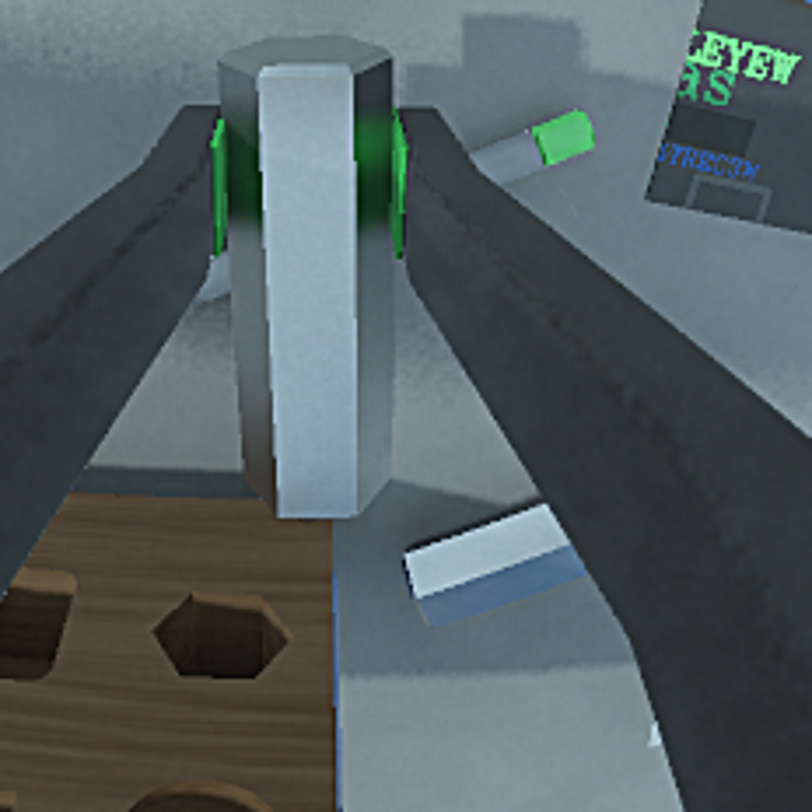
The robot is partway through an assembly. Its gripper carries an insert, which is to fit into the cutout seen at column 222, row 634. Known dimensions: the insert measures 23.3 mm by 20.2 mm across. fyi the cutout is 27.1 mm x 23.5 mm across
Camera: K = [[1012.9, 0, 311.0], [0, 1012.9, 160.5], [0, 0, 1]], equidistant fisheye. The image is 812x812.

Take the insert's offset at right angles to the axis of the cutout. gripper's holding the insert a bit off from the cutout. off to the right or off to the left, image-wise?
to the right
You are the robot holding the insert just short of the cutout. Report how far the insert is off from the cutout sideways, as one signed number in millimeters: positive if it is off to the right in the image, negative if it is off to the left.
+17.0 mm
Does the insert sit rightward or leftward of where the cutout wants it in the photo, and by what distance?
Rightward, 17.0 mm
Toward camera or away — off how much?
10.2 mm toward the camera.
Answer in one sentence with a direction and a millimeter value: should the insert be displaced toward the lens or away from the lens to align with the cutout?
It should be displaced 10.2 mm away from the lens.
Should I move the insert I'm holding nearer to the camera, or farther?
I should move it farther.
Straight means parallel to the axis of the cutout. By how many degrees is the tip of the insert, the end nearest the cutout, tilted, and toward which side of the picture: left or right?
2° to the right
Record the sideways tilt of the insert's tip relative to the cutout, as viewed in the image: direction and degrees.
Right, 2°
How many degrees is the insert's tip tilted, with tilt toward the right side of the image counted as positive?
2°
